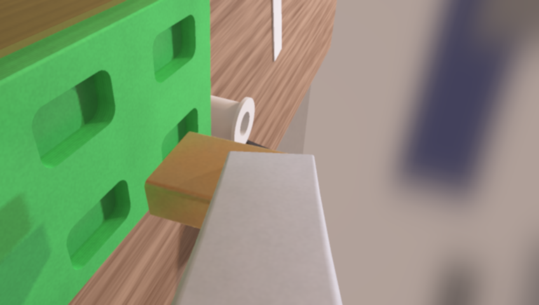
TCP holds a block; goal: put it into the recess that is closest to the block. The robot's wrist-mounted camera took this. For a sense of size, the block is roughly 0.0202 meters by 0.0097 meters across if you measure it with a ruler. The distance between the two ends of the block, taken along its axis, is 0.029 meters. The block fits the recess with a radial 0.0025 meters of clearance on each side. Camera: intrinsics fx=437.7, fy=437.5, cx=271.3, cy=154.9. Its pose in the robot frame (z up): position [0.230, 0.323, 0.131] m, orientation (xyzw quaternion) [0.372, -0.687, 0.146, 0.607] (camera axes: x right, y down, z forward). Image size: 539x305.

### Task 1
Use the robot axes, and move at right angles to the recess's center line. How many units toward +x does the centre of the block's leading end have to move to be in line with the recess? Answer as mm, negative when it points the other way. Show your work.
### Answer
Move toward the bottom of the picture ≈ -6.0 mm, along [-0.62, 0.79, 0.00]
Move further from the camera ≈ -5.0 mm, along [-0.79, -0.62, 0.00]
x: -6.0 × -0.62 + -5.0 × -0.79 = 7.7 mm
Answer: 7.7
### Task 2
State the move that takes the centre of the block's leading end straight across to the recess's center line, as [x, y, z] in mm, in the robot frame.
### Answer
[7.6, -1.6, 0.0]
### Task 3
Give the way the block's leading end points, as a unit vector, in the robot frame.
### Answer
[-0.05, 0.01, -1.00]
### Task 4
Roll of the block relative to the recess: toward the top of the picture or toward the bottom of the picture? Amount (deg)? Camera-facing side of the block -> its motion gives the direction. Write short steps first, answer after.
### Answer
Across its leading end, its midline runs from (169, 153) to (174, 187)
Matched to the recess, that would run from (169, 153) to (173, 188)
So it's rolled about 2° toward the bottom of the picture
Answer: 2° down
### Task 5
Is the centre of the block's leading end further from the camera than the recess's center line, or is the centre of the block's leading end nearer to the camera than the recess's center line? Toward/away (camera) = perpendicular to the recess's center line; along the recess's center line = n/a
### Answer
Further
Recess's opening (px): (78, 116)
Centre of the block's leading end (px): (171, 171)
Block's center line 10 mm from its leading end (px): (213, 181)
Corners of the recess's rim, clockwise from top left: (27, 115), (108, 64), (117, 118), (45, 175)
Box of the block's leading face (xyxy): [143, 129, 194, 217]
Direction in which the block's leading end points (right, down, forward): [-0.95, -0.21, 0.25]
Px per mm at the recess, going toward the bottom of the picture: 4.5
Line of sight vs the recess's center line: 53°
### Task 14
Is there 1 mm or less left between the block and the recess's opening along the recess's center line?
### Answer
No
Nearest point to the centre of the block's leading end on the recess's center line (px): (170, 142)
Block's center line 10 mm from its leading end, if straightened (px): (213, 183)
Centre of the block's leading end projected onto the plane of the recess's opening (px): (84, 145)
